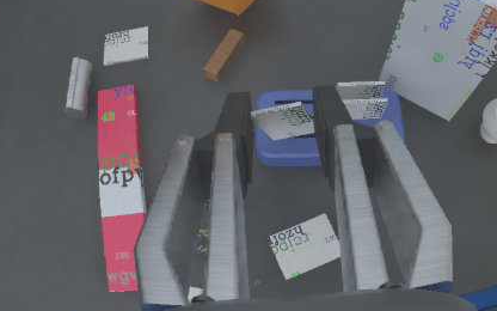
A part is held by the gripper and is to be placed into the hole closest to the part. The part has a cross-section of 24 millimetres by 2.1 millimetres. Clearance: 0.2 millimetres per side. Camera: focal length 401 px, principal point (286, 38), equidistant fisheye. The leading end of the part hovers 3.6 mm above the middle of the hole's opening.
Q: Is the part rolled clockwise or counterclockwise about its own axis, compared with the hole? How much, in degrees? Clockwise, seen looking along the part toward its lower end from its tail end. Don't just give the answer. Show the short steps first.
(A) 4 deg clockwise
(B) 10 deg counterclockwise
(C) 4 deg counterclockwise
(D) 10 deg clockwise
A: Across its lower end, its midline runs from (273, 138) to (319, 129)
Matched to the hole, that would run from (273, 137) to (319, 131)
So it's rolled about 4° counterclockwise
Answer: C
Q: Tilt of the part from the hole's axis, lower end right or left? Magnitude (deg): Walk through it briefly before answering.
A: Lower end at (296, 134)
30 mm back along its center line: (276, 110)
If it were straight, that would be at (296, 109)
The difference has a component of 20.4 px left
At about 2.3 px/mm, that's 20.4 / 2.3 = 8.9 mm
Its tail end leans asin(8.9 / 30) = 17° that way, so its lower end points right
Answer: Right, 17 deg
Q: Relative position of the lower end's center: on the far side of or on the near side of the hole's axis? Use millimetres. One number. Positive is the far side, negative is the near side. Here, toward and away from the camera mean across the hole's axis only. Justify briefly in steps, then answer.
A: Lower end at (296, 134), hole at (298, 135)
Gap along the axis ≈ 3.6 mm
Pushed straight in, it lands at (296, 136)
Its miss has a component of 1.2 px to the near side
Scale that way ≈ 1.83 px/mm
Offset = 1.2 / 1.83 = 0.7 mm
Answer: -0.7
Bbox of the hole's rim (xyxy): [274, 132, 322, 138]
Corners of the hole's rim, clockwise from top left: (274, 133), (322, 132), (322, 137), (274, 138)
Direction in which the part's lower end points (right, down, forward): [0.32, 0.54, 0.78]
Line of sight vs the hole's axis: 21 deg
